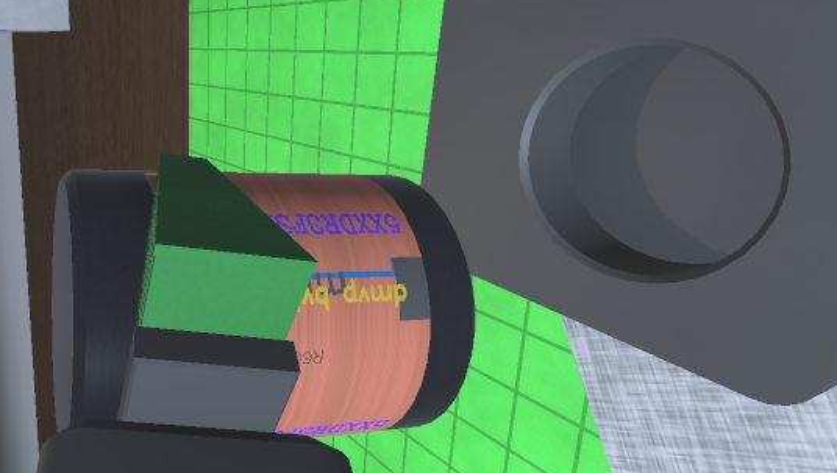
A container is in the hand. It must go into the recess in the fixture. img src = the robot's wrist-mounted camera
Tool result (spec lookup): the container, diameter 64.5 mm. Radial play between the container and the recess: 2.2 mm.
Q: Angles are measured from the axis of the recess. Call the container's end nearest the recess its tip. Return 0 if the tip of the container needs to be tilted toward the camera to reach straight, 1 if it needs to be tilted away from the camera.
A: 1

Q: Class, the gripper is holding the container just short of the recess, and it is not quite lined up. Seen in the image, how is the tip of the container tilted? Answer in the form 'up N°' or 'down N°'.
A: down 8°

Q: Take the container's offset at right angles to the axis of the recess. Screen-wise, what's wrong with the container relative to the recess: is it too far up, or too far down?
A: It's too far down on the screen.

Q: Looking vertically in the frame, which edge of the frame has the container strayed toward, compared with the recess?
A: The bottom edge

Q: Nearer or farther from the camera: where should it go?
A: nearer

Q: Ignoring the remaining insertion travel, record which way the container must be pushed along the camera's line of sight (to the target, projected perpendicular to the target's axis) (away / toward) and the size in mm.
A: Toward, 19.7 mm
